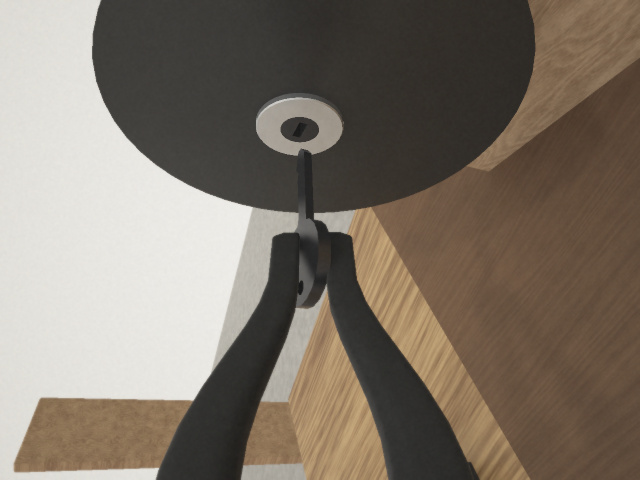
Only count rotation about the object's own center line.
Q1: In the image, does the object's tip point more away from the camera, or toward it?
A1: away

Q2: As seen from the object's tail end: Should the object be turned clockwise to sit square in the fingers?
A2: no

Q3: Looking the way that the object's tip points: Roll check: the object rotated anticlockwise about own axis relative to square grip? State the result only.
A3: no

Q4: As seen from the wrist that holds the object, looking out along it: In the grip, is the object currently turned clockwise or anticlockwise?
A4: clockwise
